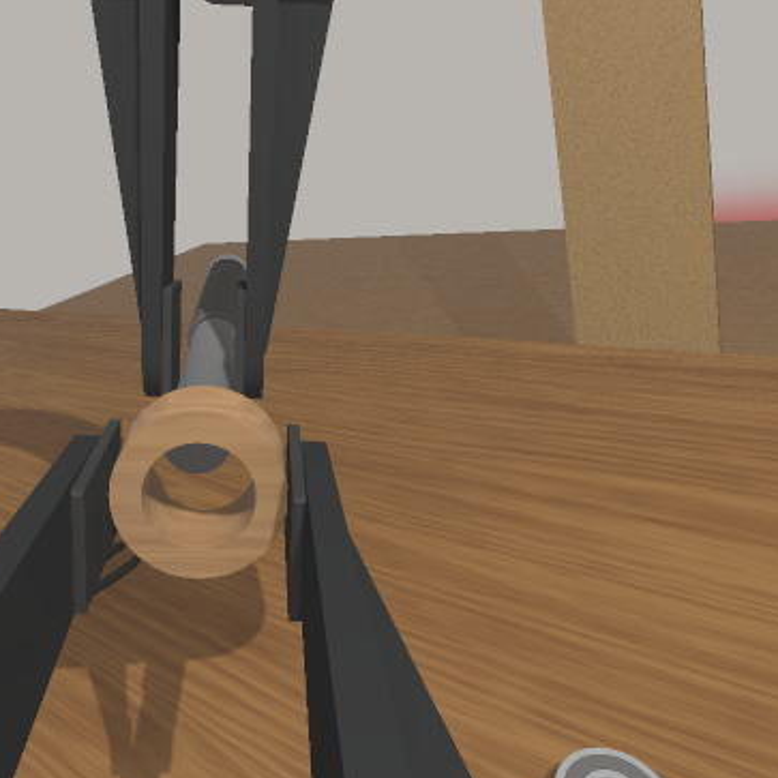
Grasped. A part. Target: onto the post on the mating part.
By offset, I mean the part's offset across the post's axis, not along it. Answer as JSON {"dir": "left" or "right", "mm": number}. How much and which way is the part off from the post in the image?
{"dir": "right", "mm": 1.6}

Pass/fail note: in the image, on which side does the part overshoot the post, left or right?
Right
